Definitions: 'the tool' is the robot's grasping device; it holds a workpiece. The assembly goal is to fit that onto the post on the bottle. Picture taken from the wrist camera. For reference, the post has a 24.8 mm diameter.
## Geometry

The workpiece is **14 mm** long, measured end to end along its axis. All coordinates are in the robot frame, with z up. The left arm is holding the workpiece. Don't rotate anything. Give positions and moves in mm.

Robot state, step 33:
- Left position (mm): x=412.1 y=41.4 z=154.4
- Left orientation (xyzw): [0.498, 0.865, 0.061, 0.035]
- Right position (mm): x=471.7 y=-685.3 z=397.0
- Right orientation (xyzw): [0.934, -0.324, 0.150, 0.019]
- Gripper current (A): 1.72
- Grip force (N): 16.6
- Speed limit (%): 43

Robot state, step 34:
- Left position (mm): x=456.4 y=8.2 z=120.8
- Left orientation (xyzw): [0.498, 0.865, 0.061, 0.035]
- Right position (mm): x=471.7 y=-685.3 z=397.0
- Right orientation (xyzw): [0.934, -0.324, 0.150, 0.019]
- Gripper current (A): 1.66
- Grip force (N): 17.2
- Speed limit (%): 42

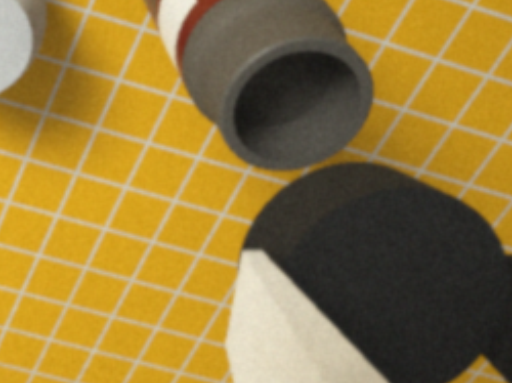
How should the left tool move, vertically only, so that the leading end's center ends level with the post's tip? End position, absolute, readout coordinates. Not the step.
x=456.4 y=8.2 z=91.7
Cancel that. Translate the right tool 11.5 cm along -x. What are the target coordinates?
x=356.7 y=-685.3 z=397.0
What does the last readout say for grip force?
17.2 N
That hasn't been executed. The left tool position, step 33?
x=412.1 y=41.4 z=154.4
